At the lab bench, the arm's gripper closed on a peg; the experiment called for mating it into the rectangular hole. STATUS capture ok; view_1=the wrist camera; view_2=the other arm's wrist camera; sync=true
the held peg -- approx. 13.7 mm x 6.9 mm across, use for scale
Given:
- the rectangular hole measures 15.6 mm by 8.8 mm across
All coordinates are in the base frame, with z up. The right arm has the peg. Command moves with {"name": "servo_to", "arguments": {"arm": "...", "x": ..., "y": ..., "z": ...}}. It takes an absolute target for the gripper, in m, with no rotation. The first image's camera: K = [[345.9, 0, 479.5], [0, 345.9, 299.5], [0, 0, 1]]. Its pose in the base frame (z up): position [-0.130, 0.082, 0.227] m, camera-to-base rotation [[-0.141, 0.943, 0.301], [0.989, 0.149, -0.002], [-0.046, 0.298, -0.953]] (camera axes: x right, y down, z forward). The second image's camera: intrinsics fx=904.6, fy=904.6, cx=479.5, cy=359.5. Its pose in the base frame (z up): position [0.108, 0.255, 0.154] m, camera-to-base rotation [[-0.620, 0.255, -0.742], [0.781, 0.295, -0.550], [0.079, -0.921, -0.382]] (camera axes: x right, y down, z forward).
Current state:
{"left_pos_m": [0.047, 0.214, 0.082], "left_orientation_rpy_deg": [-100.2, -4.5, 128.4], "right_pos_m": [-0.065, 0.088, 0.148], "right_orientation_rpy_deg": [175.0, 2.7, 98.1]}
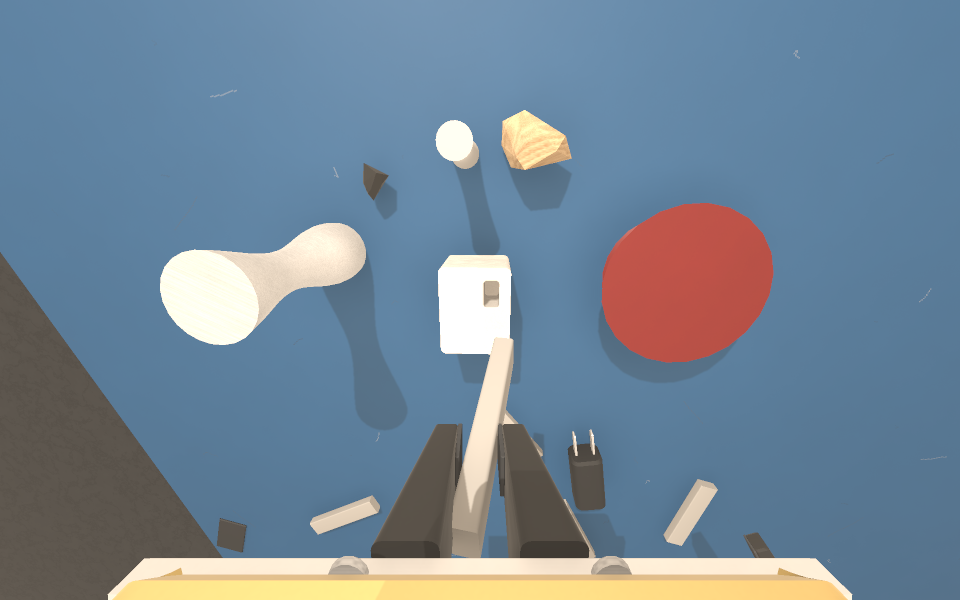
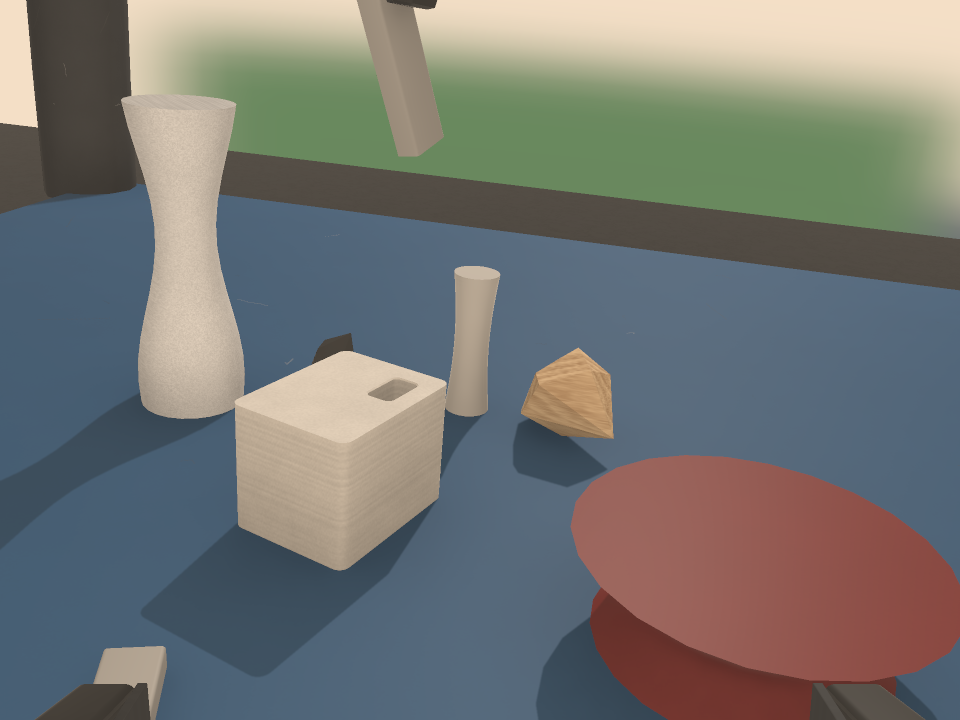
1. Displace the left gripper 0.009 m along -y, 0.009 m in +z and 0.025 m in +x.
{"name": "servo_to", "arguments": {"arm": "left", "x": 0.072, "y": 0.205, "z": 0.091}}

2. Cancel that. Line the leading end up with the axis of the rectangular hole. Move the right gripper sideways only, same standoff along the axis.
{"name": "servo_to", "arguments": {"arm": "right", "x": -0.064, "y": 0.082, "z": 0.148}}
